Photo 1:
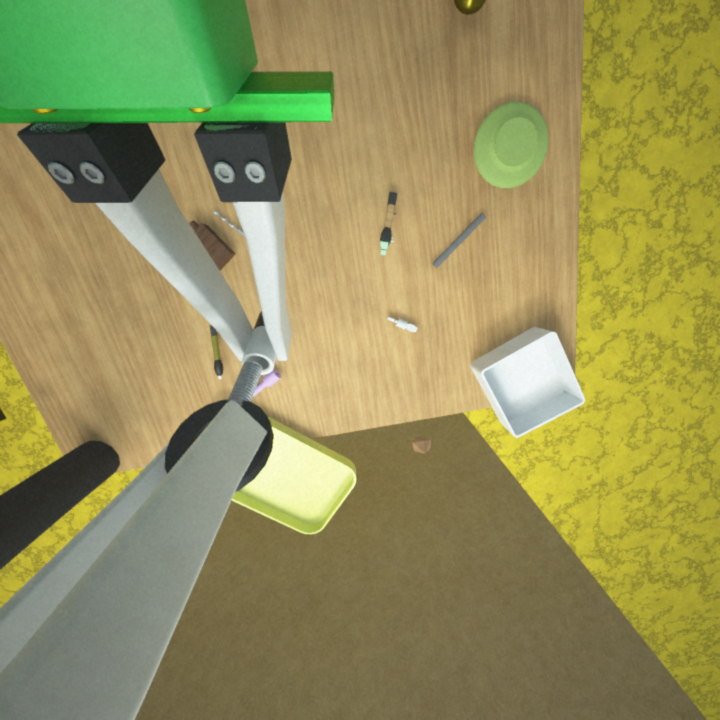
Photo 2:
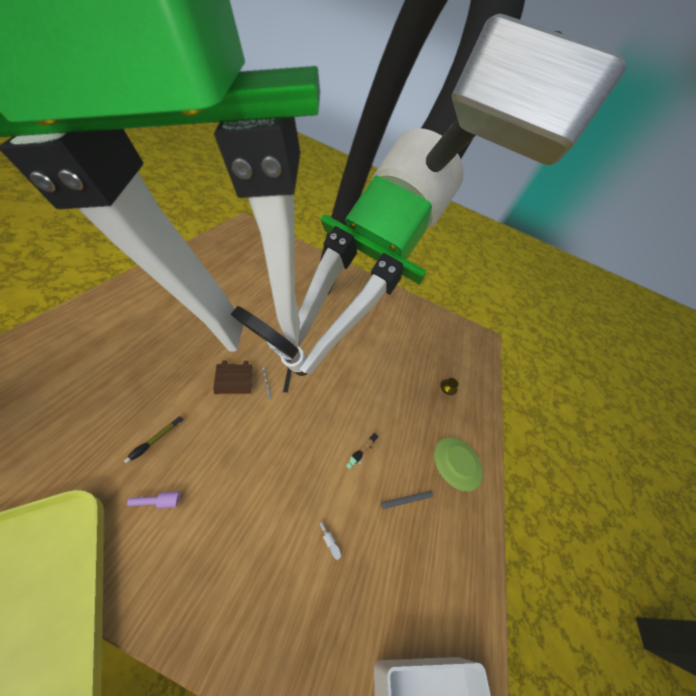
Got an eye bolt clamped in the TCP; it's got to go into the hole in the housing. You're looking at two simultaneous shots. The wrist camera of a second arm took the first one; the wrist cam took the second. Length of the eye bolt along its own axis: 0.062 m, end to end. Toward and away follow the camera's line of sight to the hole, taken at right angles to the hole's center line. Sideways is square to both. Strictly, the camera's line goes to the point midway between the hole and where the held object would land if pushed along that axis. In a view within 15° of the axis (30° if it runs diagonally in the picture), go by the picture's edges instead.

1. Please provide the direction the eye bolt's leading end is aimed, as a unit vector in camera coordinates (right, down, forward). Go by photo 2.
[0.12, 0.28, 0.95]
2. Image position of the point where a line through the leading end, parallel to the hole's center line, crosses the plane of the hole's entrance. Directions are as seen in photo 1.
(253, 364)
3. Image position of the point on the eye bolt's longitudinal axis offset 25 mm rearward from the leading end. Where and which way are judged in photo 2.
(276, 342)
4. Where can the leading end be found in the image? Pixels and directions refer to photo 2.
(289, 353)
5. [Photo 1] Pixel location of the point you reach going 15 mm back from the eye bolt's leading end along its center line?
(243, 390)
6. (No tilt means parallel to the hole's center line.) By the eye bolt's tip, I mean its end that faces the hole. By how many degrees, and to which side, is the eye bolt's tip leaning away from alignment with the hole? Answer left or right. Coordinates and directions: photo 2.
5 degrees, right
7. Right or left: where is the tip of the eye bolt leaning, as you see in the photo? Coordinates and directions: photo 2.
right
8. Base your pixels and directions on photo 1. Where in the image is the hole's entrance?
(257, 364)
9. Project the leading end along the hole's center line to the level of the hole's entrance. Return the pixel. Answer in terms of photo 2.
(290, 353)
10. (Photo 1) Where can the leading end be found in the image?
(253, 366)
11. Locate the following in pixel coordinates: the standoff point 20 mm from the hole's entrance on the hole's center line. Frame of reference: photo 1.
(247, 396)
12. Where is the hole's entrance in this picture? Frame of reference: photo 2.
(292, 355)
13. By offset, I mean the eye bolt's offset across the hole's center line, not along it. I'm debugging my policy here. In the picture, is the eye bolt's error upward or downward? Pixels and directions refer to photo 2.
Upward
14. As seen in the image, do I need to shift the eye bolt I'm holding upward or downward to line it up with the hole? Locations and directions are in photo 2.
downward
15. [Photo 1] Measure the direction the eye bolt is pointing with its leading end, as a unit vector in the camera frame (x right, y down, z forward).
[0.06, -0.75, 0.66]
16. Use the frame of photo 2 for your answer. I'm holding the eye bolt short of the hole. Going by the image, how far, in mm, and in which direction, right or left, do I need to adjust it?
2 mm, right
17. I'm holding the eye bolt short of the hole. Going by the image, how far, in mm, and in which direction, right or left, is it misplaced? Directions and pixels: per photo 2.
2 mm, left
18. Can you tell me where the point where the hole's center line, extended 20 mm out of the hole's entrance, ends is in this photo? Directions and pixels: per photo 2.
(284, 347)
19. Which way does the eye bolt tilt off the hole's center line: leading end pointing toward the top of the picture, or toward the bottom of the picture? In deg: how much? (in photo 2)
0°
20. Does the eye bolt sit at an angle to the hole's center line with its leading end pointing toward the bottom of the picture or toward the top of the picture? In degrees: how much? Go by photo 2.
0°
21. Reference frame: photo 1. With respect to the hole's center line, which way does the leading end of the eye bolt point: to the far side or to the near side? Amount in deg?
4° to the near side
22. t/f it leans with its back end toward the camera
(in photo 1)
false
